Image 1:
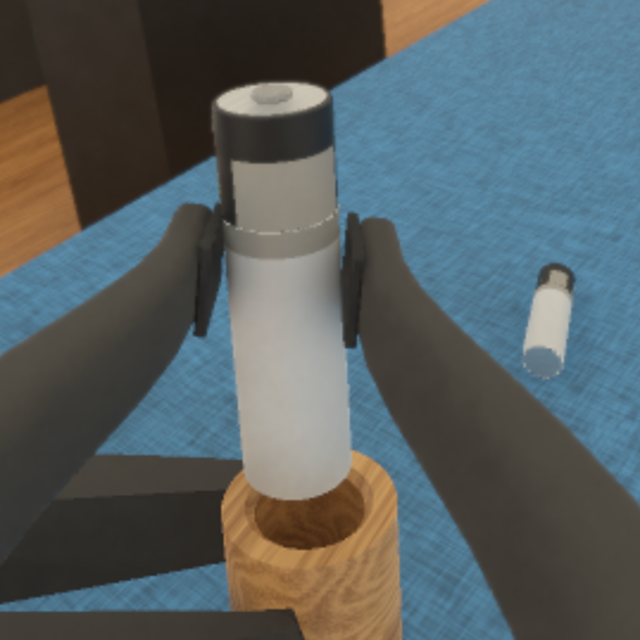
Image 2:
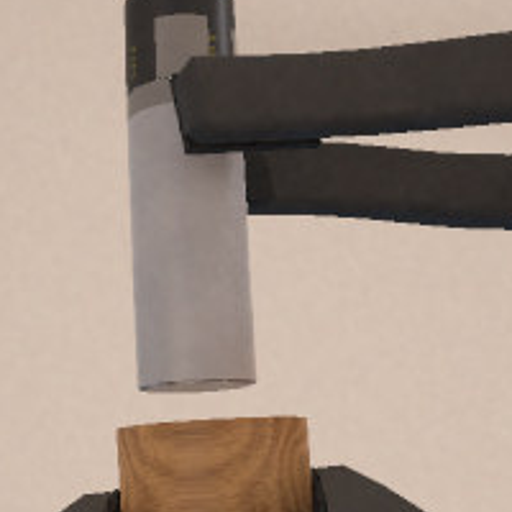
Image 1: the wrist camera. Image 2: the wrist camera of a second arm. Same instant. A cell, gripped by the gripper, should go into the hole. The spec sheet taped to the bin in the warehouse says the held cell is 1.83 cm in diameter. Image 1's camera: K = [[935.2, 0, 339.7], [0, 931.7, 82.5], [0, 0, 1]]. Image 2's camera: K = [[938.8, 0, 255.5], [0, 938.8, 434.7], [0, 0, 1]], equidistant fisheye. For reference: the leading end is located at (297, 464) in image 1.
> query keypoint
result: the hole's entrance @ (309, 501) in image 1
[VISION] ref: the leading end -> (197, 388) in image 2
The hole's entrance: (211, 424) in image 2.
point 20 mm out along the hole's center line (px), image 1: (302, 398)
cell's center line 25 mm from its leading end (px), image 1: (288, 333)
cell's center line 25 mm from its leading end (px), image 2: (189, 228)
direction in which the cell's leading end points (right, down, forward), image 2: [0.06, 1.00, -0.03]
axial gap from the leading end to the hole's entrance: 5.5 mm
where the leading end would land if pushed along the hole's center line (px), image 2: (199, 424)
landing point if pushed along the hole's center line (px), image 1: (299, 491)

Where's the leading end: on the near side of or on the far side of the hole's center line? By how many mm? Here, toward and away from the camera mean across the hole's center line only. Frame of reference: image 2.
2.3 mm to the near side

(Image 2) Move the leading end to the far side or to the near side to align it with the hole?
far side

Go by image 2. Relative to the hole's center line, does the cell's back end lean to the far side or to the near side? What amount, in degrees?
0°
